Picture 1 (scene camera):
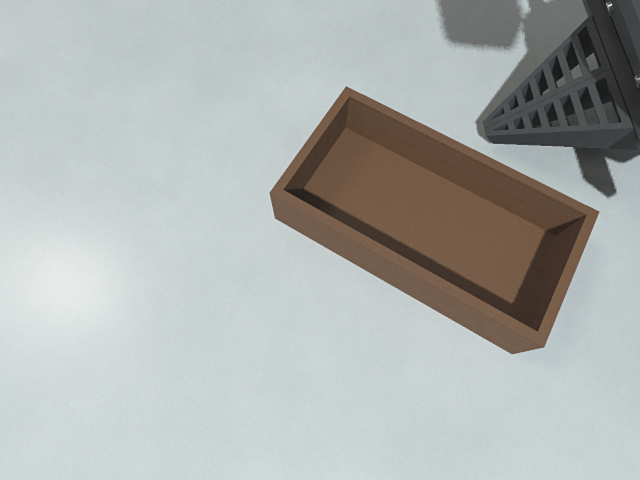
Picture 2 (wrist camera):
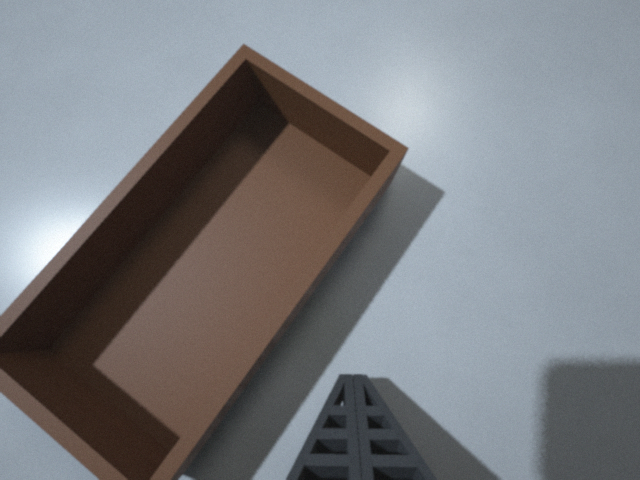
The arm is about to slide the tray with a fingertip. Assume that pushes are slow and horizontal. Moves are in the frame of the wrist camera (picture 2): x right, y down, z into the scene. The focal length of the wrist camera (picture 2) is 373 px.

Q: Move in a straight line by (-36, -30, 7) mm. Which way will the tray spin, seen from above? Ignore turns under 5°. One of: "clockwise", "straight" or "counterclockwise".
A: straight
